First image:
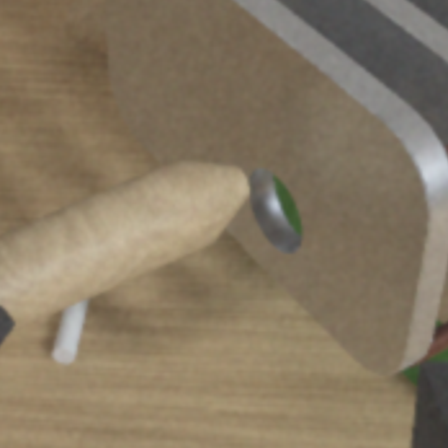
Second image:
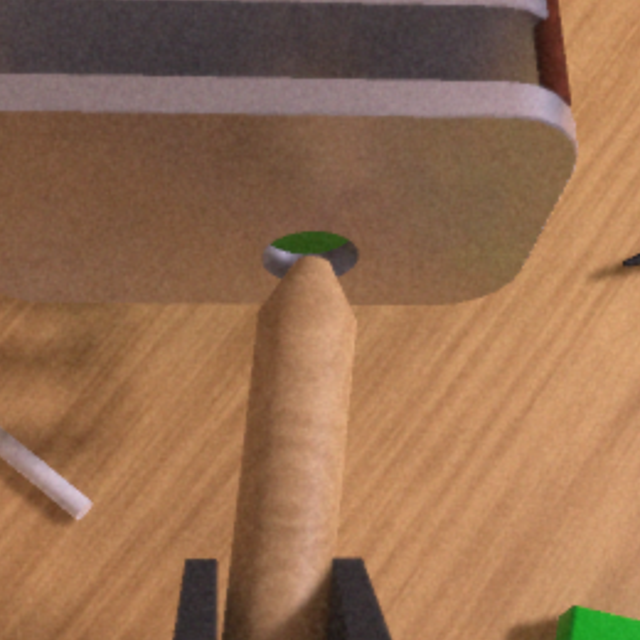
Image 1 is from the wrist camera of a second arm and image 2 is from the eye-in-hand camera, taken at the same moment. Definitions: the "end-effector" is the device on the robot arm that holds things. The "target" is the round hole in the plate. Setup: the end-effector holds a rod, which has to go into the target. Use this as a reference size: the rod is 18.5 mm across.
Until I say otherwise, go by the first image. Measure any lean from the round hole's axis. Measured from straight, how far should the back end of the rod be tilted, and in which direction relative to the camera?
9°, toward the camera

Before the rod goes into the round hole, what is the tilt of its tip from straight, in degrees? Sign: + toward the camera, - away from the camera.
+9°

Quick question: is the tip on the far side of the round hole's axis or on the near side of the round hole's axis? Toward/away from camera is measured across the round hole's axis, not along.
near side

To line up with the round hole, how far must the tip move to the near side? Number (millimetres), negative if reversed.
-8.2
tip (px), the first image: [242, 181]
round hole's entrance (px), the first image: [274, 211]
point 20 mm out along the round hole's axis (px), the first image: [197, 247]
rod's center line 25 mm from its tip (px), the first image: [132, 228]
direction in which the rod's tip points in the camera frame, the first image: [0.89, -0.40, 0.22]
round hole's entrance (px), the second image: [310, 258]
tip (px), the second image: [312, 263]
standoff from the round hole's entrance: 8.4 mm
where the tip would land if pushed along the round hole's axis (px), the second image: [311, 225]
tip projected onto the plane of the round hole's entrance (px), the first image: [275, 166]
